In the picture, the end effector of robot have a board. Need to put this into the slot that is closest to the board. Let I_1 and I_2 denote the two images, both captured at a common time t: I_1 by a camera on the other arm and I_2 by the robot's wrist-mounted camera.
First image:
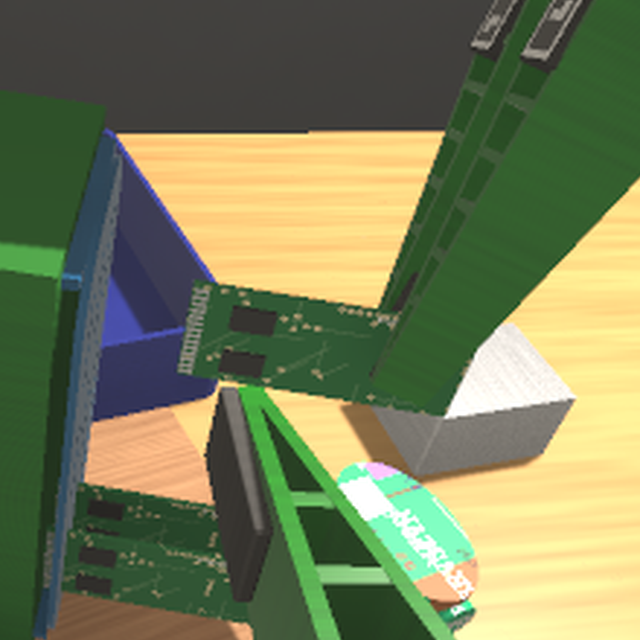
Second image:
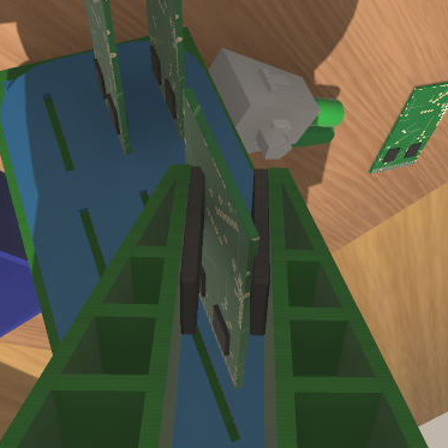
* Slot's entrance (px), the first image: (99, 294)
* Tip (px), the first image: (184, 328)
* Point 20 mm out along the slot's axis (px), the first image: (181, 308)
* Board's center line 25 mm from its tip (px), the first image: (287, 344)
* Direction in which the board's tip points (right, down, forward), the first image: [-0.98, -0.16, 0.06]
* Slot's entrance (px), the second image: (214, 381)
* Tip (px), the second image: (215, 328)
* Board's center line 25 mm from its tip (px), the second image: (216, 279)
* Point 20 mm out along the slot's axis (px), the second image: (214, 351)
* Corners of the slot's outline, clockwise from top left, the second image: (189, 328), (198, 324), (241, 438), (231, 442)
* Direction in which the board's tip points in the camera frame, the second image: [-0.10, 0.58, 0.81]
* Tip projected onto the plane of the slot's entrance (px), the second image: (214, 361)
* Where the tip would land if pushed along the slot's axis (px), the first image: (96, 313)
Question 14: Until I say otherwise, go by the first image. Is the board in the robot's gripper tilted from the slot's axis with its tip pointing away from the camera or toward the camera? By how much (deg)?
0 deg
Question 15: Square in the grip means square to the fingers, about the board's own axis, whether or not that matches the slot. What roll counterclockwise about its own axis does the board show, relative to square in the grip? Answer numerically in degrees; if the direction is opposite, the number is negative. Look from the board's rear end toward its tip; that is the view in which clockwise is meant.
23
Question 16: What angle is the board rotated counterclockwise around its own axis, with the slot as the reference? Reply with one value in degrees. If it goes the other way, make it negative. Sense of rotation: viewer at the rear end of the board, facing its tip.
0
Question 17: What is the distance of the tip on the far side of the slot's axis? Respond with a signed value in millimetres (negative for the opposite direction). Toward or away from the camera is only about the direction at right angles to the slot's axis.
1.6
